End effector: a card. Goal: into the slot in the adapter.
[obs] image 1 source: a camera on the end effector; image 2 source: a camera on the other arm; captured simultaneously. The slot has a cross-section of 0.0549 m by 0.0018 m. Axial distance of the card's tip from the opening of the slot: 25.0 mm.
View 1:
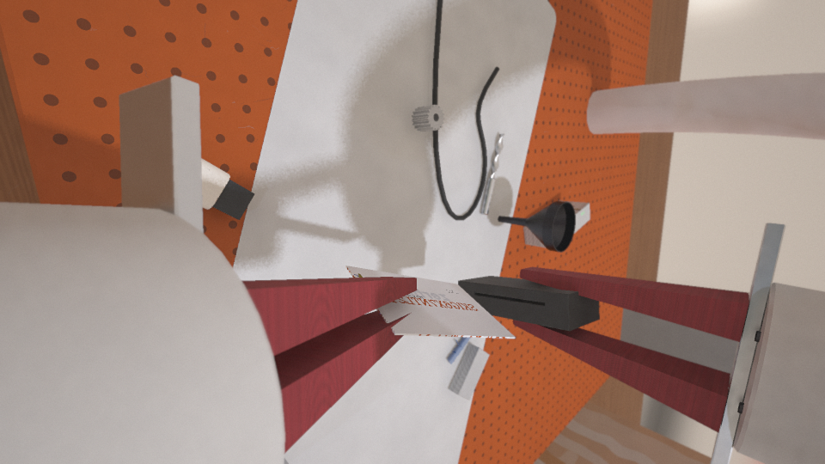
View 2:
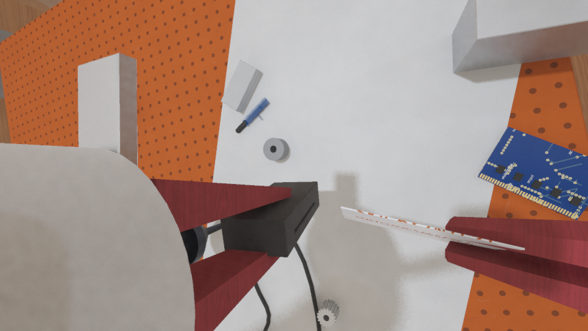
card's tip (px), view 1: [483, 308]
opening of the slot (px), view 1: [506, 298]
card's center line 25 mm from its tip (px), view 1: [456, 305]
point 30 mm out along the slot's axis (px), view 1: [476, 305]
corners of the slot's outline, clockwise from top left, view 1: [474, 292], [543, 302], [543, 305], [474, 295]
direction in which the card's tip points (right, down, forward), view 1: [0.75, 0.20, 0.63]
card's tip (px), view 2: [342, 213]
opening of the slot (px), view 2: [306, 215]
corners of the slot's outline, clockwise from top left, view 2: [314, 201], [314, 204], [295, 233], [294, 230]
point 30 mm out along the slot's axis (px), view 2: [350, 216]
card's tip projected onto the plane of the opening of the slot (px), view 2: [305, 212]
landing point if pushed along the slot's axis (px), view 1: [508, 302]

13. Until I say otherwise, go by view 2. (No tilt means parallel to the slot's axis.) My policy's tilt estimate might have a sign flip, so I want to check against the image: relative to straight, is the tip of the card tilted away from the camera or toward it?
The tip is tilted toward the camera.

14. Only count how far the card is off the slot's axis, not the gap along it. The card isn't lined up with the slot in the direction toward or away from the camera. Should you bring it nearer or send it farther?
Farther

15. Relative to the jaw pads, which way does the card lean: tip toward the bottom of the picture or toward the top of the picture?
up

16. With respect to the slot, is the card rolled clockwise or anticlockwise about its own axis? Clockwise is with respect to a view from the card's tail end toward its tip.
clockwise

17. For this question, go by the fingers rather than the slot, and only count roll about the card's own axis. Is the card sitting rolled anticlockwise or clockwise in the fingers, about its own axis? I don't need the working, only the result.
clockwise

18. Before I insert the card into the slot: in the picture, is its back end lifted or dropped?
Dropped

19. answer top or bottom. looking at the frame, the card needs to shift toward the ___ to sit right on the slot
bottom

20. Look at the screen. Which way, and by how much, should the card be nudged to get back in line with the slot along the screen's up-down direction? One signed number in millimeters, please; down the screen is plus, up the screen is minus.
+1.9 mm
